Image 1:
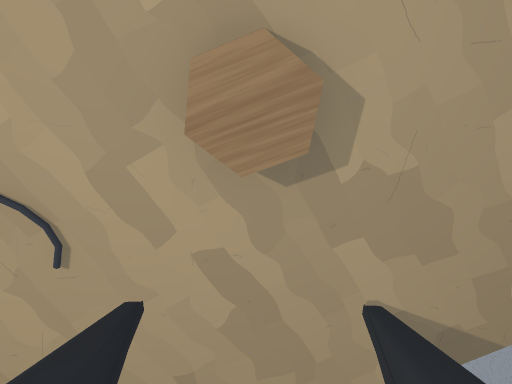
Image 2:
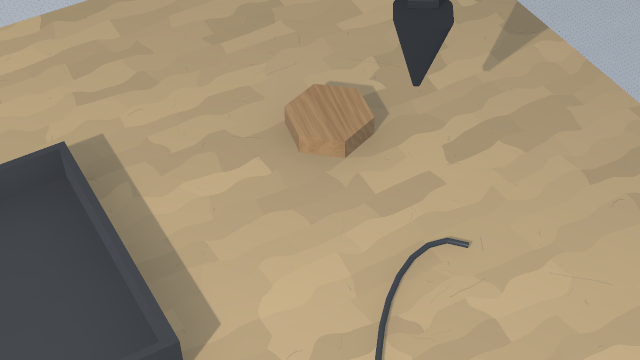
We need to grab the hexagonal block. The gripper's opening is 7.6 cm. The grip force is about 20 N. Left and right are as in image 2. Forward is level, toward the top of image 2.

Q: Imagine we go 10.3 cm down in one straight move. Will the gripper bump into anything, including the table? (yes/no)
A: yes
